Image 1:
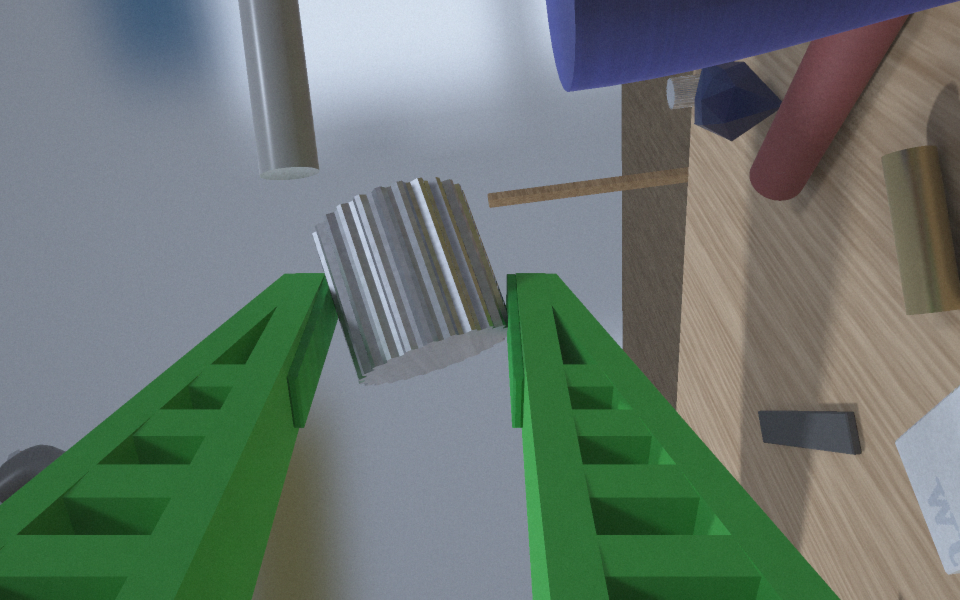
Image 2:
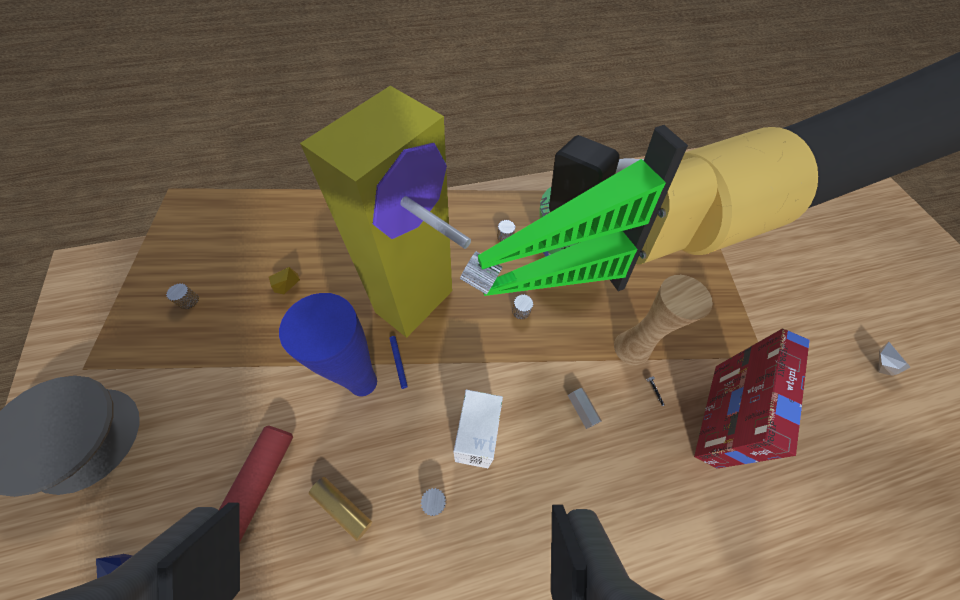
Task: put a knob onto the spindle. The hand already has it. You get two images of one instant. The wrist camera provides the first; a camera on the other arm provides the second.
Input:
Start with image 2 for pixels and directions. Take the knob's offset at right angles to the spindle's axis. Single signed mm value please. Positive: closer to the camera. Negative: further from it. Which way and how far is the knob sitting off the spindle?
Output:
-5.4
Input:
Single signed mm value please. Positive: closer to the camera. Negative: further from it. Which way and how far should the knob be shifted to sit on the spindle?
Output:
5.4
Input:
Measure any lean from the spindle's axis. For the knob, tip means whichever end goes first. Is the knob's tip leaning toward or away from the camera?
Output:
It's leaning toward the camera.
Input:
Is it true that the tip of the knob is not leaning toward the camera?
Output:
No
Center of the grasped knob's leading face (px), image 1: (389, 216)
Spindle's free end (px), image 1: (289, 173)
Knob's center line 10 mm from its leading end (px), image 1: (417, 298)
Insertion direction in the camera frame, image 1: [-0.13, -0.99, 0.03]
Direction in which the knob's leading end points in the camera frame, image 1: [-0.33, -0.92, 0.22]
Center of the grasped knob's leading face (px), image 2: (468, 265)
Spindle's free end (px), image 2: (467, 243)
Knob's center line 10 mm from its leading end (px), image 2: (483, 274)
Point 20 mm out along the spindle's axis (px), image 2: (497, 264)
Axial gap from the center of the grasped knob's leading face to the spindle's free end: 4.9 mm
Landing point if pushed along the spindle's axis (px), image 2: (461, 260)
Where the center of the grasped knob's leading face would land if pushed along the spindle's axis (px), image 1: (383, 172)
